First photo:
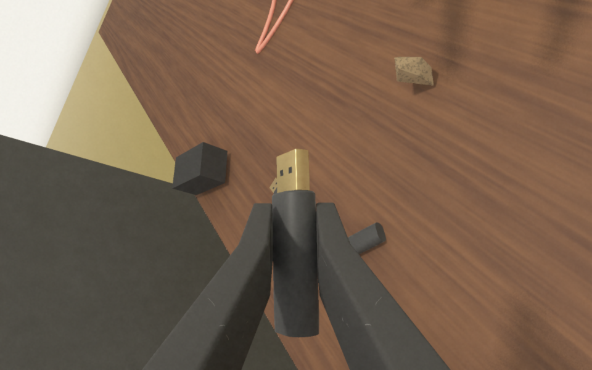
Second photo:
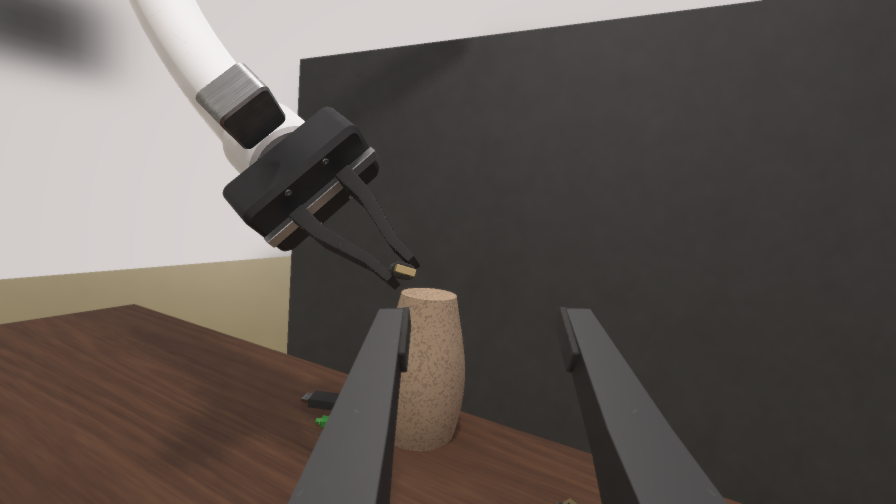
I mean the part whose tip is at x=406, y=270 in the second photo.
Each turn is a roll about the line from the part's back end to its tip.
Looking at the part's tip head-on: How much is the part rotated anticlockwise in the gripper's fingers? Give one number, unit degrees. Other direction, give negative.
29.6
